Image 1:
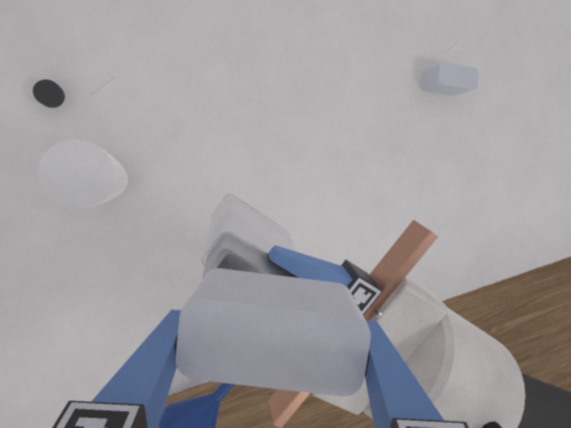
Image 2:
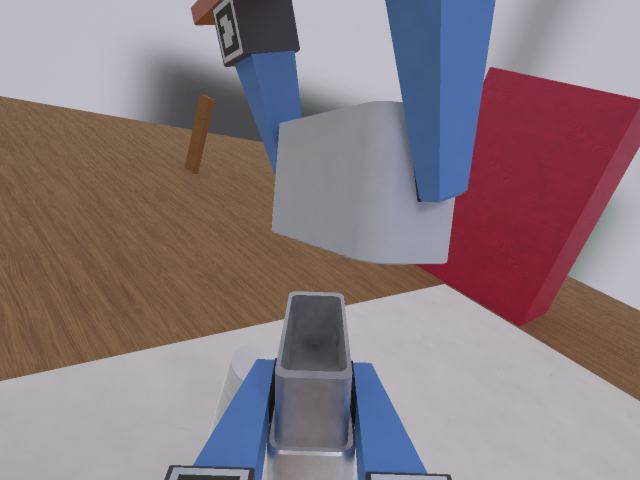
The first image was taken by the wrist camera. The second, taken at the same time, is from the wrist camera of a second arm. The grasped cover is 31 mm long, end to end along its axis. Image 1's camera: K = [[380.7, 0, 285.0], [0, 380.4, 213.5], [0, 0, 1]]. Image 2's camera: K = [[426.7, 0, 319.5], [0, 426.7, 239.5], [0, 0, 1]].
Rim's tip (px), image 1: x=259, y=291
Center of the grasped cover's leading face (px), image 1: x=275, y=307
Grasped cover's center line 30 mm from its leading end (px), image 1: x=273, y=346
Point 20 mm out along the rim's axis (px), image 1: x=261, y=315
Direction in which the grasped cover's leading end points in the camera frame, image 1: [-0.01, -0.13, 0.99]
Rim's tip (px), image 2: x=315, y=326
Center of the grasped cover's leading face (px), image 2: x=346, y=244
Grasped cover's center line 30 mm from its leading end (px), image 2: x=358, y=127
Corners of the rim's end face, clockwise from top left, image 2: x=289, y=291, x=343, y=292, x=353, y=379, x=273, y=377
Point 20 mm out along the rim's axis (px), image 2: x=317, y=259
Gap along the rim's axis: 24.7 mm
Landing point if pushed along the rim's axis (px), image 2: x=342, y=328
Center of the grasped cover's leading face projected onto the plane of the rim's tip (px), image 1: x=269, y=278

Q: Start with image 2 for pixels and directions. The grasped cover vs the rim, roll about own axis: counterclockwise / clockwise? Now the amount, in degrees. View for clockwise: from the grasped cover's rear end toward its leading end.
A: Counterclockwise, 28°

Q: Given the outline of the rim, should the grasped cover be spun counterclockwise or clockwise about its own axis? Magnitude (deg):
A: Clockwise, 28°

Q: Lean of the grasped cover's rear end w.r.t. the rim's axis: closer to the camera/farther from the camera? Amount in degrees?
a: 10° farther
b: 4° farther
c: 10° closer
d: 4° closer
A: a

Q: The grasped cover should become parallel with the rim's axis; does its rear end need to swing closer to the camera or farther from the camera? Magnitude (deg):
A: Closer, 10°

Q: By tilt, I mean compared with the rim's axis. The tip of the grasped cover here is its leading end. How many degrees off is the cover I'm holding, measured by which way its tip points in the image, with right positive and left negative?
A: -3°

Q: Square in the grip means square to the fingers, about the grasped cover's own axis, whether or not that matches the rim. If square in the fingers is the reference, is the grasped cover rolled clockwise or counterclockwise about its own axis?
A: Clockwise
